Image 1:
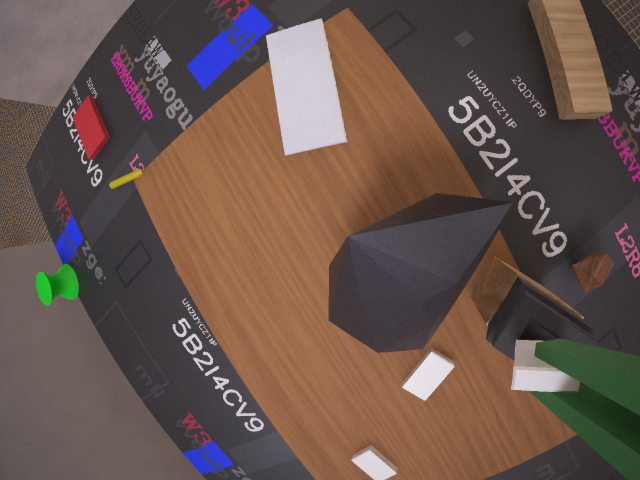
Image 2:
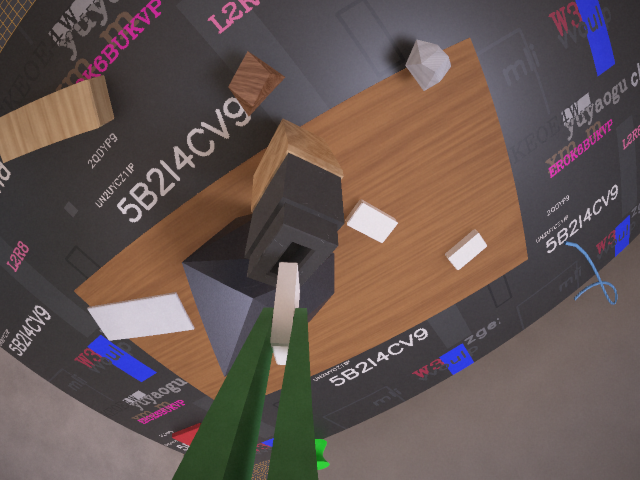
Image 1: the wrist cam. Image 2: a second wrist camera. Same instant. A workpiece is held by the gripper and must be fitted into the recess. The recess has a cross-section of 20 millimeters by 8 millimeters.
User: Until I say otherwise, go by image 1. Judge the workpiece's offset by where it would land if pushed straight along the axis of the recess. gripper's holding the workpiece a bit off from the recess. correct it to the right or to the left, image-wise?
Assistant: to the right
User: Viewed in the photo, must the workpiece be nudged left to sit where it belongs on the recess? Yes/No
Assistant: No
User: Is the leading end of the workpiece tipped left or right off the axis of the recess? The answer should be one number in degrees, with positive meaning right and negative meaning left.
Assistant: 3
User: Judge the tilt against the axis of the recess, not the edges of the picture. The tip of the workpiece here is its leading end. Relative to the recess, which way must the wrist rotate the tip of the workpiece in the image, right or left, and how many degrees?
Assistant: Left, 3 degrees
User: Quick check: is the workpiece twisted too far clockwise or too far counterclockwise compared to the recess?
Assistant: counterclockwise
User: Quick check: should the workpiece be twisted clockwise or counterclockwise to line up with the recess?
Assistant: clockwise
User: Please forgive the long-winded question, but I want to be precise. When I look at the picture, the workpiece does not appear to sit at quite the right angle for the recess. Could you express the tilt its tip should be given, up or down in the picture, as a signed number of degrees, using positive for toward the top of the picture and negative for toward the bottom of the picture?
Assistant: +2°
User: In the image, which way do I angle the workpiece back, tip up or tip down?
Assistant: Tip up
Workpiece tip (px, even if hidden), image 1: [540, 349]
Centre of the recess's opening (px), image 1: [546, 345]
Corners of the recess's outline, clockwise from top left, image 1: [531, 321], [574, 350], [561, 368], [518, 340]
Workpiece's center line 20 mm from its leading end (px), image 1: [544, 366]
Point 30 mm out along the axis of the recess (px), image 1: [559, 375]
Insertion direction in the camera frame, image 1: [0.50, 0.02, 0.87]
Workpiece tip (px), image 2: [290, 276]
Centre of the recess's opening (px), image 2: [289, 263]
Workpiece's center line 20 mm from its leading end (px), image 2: [285, 324]
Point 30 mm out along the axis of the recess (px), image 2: [284, 334]
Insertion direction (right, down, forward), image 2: [0.00, -0.72, 0.69]
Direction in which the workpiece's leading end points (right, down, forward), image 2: [0.03, -0.76, 0.65]
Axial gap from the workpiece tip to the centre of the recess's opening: 4.1 mm
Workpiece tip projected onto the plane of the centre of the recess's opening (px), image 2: [290, 267]
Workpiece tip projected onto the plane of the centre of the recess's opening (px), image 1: [539, 346]
